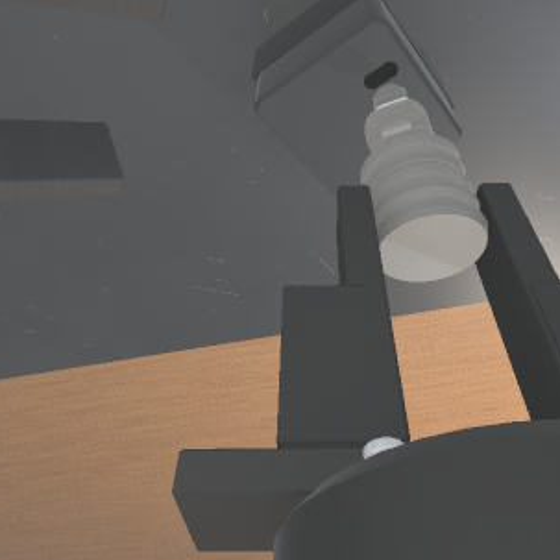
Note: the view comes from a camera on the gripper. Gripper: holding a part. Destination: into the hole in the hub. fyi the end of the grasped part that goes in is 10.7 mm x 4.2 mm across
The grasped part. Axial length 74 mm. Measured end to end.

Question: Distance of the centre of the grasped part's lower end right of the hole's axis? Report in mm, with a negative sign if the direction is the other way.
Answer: 0.8
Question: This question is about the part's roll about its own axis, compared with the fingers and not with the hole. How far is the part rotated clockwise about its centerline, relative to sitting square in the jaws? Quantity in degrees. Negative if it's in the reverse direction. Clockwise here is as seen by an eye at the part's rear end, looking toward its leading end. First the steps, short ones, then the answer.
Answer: Across its leading end, its midline runs from x=379, y=90 to x=394, y=84
Square in the fingers, that would run from x=379, y=87 to x=394, y=87
So it's rolled about 21° counterclockwise
=> -21
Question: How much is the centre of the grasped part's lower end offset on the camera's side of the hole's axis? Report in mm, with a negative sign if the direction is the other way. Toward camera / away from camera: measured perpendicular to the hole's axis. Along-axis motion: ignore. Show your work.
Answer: Leading end at x=386, y=87, hole at x=380, y=75
Gap along the axis ≈ 4.7 mm
Pushed straight in, it lands at x=385, y=81
Its miss has a component of 6.2 px away from the camera
Scale that way ≈ 2.77 px/mm
Offset = 6.2 / 2.77 = 2.2 mm
=> -2.2
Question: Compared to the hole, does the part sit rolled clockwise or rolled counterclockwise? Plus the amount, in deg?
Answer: clockwise, 15 deg
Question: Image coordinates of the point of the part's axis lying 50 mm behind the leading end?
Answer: x=412, y=180
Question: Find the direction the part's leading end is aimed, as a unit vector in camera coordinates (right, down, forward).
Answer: [0.00, -0.63, 0.78]
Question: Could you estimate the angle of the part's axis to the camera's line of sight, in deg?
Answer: 28 deg
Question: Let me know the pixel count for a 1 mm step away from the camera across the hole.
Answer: 2.8
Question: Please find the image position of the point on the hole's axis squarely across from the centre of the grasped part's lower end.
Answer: x=382, y=82
